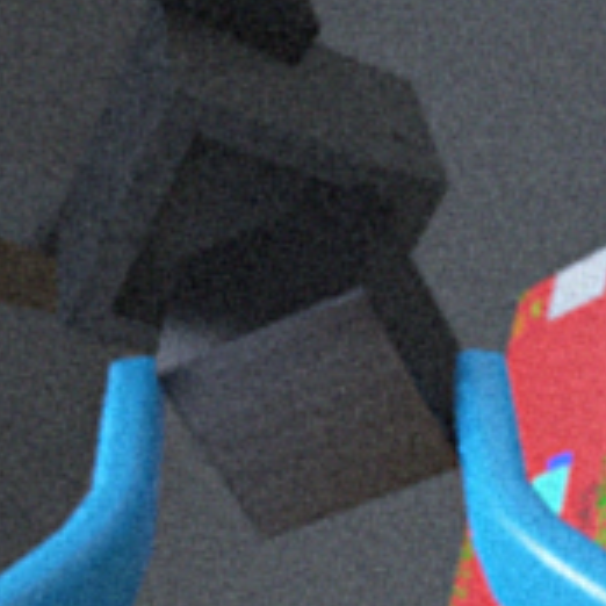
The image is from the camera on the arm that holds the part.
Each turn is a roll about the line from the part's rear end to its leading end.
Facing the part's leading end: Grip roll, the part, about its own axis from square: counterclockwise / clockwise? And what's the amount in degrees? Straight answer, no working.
26 deg clockwise
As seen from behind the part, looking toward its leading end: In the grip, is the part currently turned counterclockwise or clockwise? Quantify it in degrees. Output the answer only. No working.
26 deg counterclockwise
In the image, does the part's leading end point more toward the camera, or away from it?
Away
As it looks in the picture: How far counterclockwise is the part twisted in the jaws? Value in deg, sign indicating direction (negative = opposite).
26
